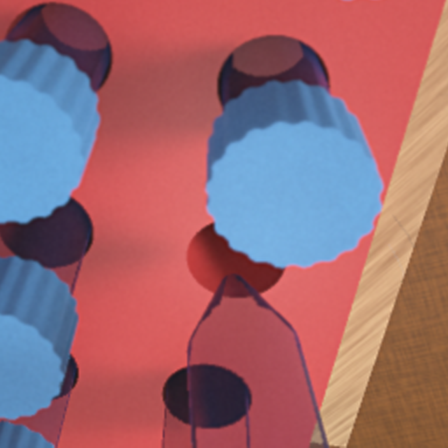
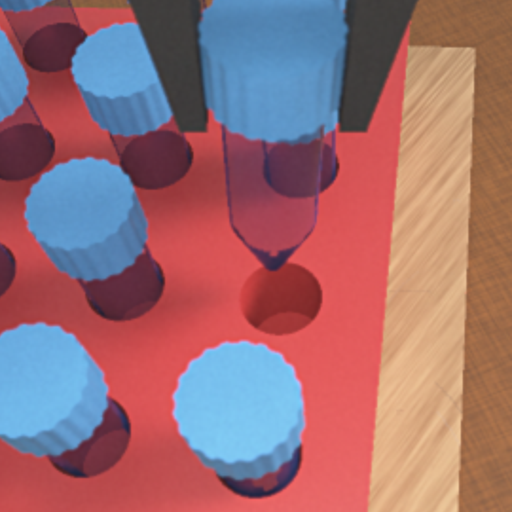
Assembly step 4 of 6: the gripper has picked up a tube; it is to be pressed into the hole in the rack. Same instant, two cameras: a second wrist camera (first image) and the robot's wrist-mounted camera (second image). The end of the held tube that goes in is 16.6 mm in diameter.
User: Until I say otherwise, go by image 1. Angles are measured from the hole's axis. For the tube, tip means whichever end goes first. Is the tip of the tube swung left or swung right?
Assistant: It's swung left.

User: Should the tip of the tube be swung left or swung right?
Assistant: It should be swung right.

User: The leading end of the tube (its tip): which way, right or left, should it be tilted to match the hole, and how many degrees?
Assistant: Right, 5°

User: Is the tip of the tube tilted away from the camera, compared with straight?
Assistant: Yes

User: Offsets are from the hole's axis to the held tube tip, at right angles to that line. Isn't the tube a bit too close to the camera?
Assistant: Yes

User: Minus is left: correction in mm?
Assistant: 1 mm

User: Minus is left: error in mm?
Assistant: -1 mm
